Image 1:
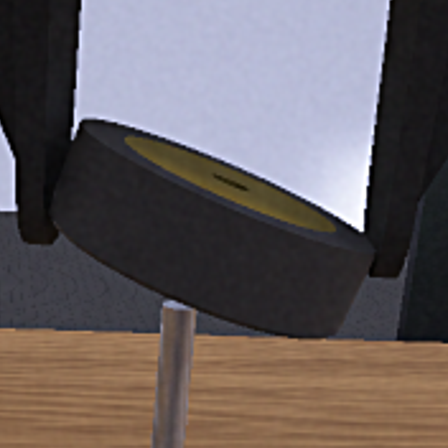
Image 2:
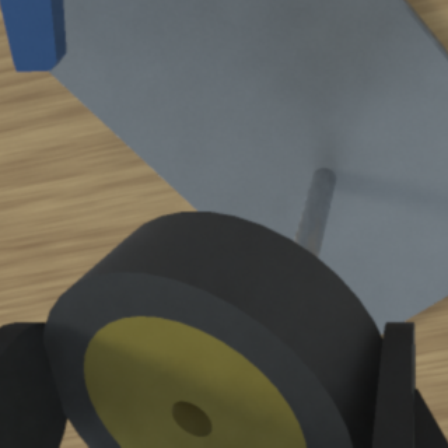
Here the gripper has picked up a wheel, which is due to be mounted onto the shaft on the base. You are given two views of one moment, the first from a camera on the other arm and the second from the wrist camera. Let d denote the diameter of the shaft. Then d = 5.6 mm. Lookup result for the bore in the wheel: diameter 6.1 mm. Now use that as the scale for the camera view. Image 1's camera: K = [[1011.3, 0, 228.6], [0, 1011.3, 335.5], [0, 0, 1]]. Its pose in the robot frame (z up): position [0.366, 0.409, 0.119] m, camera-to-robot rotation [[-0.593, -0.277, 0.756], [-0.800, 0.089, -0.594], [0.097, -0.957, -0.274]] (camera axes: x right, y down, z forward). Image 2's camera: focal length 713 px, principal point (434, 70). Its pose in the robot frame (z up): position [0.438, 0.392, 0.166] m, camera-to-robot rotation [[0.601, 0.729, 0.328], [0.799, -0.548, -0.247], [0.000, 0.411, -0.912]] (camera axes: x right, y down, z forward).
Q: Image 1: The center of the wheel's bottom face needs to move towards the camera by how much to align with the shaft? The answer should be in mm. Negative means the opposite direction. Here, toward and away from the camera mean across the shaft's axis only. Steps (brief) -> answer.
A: Image 1: leading end at (195, 269), shaft at (180, 305)
Image 2: leading end at (248, 342), shaft at (280, 351)
Let g be the gap along the axis, d the offset away from image 1's camera, and s the offset to the right in image 1
s ≈ 1.9 mm
In image 1 it looks 5.6 mm out along the axis: 0.97 g + 0.25 d = 5.6
In image 2 it looks -0.4 mm out along the axis: 0.73 g + 0.65 d + 0.2 s = -0.4
Solving: g = 8.6 mm, d = -10.8 mm
Answer: -10.8
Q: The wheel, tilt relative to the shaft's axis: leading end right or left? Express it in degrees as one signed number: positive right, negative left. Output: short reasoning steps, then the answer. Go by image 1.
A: Leading end at (195, 269)
10 mm back along its center line: (221, 207)
If it were straight, that would be at (201, 202)
The difference has a component of 20.5 px right
At about 6.82 px/mm, that's 20.5 / 6.82 = 3.0 mm
Its rear end leans asin(3.0 / 10) = 17° that way, so its leading end points left
Answer: -17
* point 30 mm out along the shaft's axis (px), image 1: (196, 116)
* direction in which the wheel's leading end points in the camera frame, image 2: [0.30, -0.39, 0.87]
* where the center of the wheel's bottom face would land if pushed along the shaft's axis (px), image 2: (260, 301)
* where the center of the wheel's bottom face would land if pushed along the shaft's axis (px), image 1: (190, 323)
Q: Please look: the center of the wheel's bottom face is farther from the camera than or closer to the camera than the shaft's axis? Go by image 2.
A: closer
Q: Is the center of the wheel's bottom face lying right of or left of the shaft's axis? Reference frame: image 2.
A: left
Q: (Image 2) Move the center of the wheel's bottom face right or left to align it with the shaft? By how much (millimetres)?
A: right, 5.2 mm
